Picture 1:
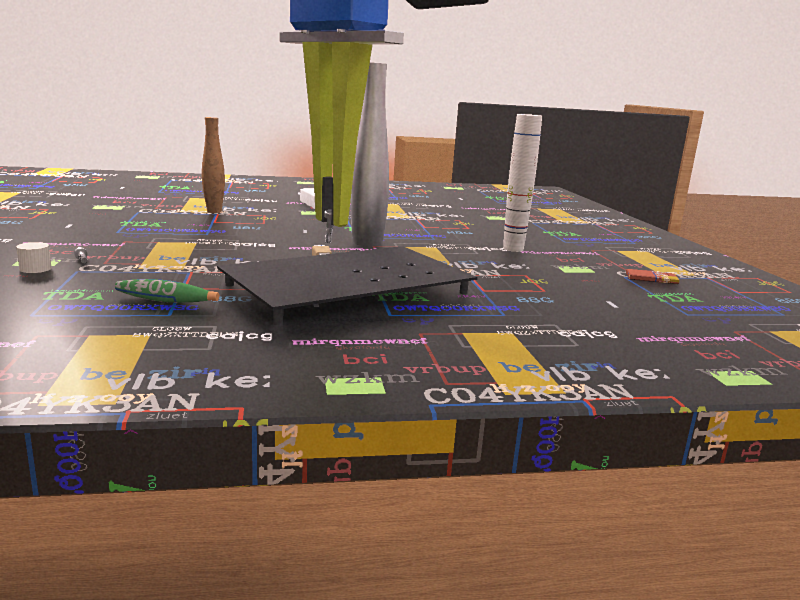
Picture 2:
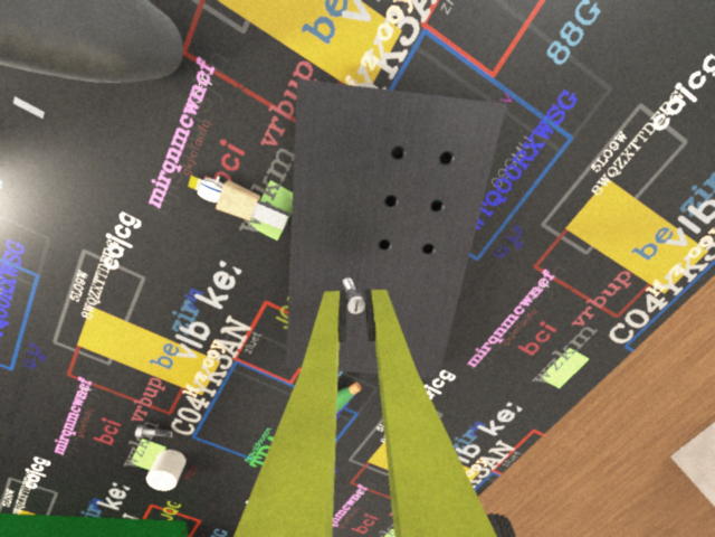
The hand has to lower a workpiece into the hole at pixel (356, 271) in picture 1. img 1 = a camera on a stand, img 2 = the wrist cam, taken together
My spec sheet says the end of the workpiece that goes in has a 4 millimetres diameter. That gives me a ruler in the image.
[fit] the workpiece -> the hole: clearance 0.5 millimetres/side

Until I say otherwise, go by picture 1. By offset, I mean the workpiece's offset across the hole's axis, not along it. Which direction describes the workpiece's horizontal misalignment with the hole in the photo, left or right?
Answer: Left
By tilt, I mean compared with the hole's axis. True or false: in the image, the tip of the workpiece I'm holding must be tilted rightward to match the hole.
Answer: True
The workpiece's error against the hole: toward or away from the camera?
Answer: Away
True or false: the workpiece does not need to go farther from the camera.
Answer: True
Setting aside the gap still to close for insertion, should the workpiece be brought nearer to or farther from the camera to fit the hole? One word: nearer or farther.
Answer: nearer
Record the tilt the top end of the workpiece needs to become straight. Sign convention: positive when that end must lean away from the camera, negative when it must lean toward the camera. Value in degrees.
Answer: 9.1°
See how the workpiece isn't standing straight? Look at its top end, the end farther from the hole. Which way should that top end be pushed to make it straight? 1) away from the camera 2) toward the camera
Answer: 1
